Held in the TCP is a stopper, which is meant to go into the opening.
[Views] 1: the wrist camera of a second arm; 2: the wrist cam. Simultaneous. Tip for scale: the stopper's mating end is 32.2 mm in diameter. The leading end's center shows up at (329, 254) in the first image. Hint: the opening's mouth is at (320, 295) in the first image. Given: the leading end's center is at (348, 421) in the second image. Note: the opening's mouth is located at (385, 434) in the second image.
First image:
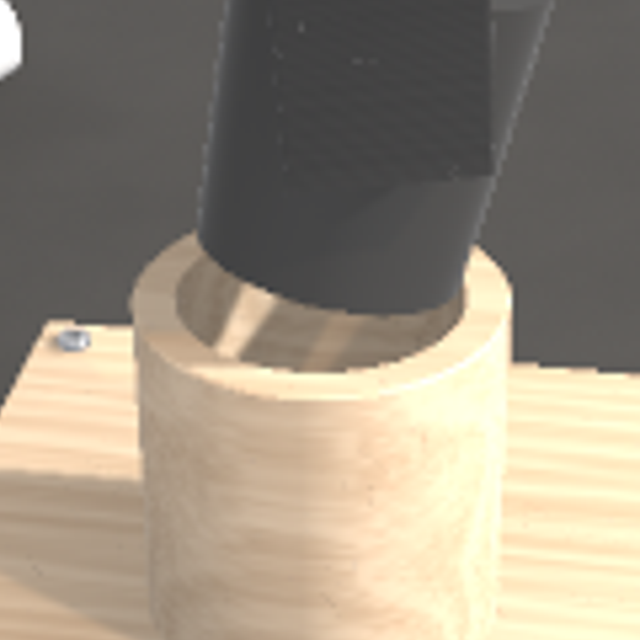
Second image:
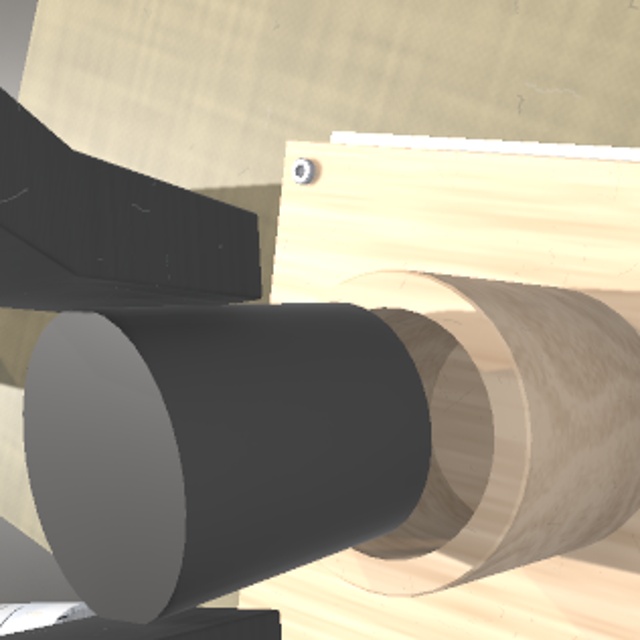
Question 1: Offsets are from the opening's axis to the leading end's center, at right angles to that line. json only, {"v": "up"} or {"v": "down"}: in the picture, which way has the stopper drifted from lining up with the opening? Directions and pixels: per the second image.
{"v": "up"}

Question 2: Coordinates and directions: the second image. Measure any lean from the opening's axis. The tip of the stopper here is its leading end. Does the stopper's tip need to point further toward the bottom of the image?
Yes

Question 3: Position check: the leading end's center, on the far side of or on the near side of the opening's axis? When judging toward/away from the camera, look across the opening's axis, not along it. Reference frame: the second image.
far side

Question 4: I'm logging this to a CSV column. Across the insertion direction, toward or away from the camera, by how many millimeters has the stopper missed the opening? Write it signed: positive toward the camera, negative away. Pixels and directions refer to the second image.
-0.8

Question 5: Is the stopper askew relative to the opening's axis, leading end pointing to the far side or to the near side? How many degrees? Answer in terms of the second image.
12° to the near side

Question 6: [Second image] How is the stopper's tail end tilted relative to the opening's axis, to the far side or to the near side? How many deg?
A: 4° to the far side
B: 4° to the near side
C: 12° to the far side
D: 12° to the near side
C
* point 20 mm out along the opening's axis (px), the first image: (319, 134)
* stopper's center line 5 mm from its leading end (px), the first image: (338, 212)
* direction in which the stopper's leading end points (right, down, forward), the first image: [-0.19, 0.84, 0.51]
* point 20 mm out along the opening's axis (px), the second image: (282, 444)
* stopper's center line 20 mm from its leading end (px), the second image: (214, 447)
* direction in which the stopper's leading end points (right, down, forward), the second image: [0.71, -0.16, 0.68]
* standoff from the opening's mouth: 6.4 mm
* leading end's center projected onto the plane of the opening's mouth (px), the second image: (379, 419)
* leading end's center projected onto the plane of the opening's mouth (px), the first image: (329, 304)

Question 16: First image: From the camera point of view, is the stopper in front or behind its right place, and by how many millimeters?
In front, 2.0 mm

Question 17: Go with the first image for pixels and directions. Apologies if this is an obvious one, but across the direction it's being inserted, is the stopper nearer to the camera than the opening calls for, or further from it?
nearer
